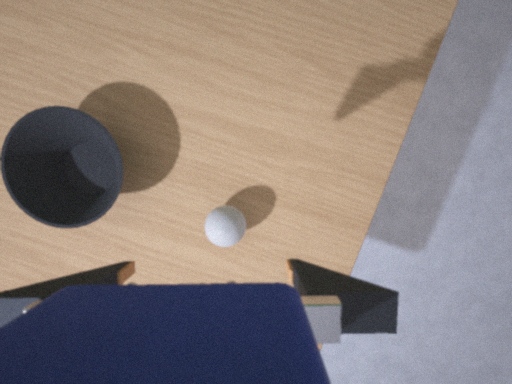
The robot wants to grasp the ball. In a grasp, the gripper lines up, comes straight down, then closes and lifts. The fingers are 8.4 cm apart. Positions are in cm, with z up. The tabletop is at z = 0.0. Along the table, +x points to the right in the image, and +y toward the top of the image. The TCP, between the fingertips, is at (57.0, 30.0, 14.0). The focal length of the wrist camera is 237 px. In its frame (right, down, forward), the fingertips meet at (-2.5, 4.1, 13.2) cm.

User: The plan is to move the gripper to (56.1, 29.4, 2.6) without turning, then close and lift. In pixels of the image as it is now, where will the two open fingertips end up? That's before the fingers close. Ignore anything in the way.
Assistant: (182, 226) and (263, 224)

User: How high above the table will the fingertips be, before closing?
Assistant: 2.6 cm

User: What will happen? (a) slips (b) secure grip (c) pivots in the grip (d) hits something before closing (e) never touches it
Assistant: b

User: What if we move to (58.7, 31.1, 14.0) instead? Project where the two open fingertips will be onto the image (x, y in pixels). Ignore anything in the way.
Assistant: (165, 248) and (317, 246)

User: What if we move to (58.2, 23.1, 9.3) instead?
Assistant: (184, 326) and (291, 324)

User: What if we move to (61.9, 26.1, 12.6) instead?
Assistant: (227, 316) and (360, 314)

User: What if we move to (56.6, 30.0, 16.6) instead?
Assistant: (97, 291) and (285, 288)
